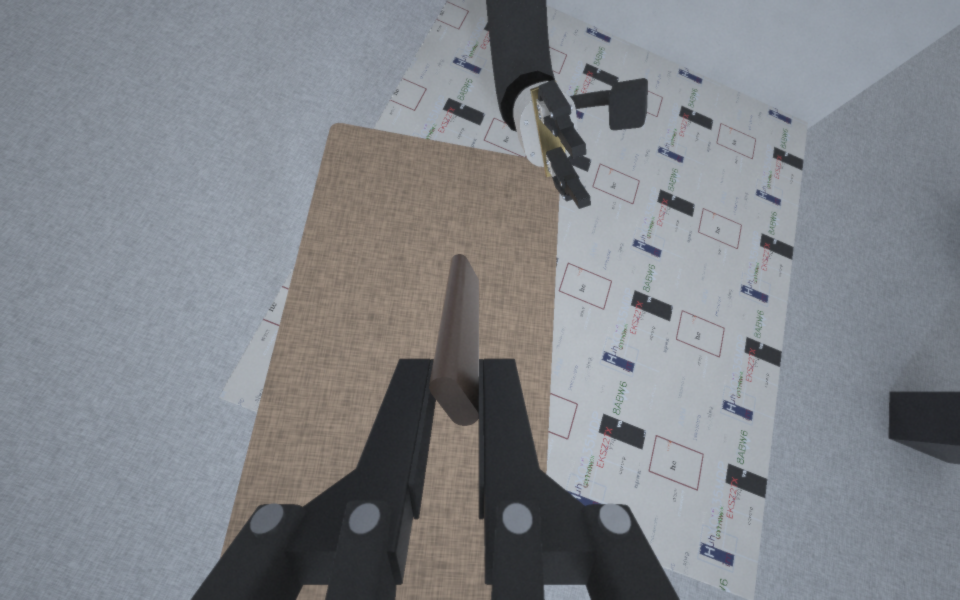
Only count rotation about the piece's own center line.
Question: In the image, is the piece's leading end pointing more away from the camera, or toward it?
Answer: away
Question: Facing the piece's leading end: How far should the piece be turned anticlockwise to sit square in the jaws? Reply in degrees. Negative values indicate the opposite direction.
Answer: 26
